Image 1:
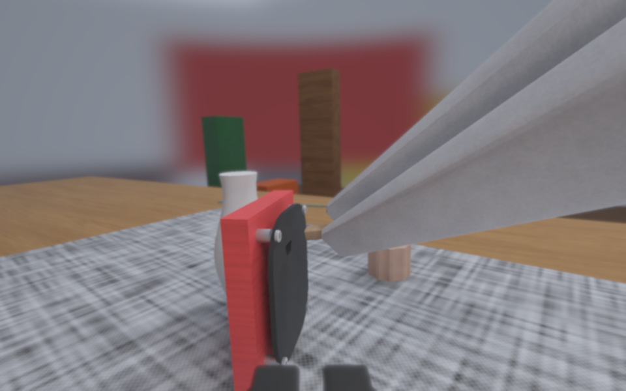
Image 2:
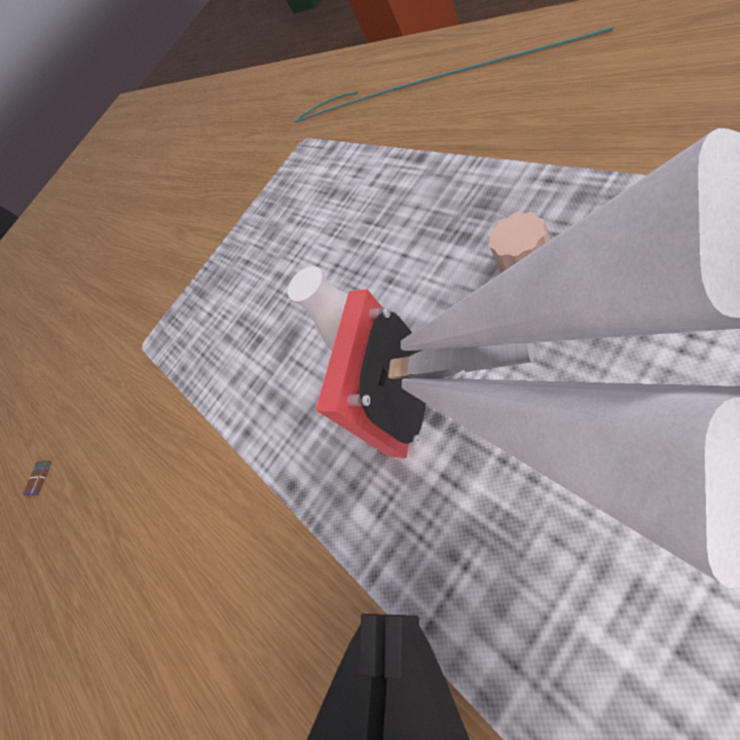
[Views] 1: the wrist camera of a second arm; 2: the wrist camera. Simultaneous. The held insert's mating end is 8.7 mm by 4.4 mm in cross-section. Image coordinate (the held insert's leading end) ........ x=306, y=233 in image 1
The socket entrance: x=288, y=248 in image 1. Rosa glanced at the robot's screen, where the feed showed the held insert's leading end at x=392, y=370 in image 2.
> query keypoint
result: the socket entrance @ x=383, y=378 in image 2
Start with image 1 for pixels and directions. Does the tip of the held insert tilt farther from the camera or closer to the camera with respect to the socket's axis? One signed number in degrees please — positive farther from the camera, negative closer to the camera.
-4
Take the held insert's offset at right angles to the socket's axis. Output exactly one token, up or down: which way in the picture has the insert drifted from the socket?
up
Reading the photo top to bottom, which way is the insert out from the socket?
Toward the top
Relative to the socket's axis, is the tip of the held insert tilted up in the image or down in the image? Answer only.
down
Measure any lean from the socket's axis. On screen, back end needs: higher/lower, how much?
Lower, 7°
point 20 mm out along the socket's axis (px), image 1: x=336, y=250
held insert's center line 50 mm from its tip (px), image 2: x=510, y=350
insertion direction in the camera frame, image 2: [-0.86, 0.02, 0.52]
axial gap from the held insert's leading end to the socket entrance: 7.6 mm
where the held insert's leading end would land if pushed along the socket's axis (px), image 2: x=376, y=371
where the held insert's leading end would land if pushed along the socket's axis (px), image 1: x=288, y=232
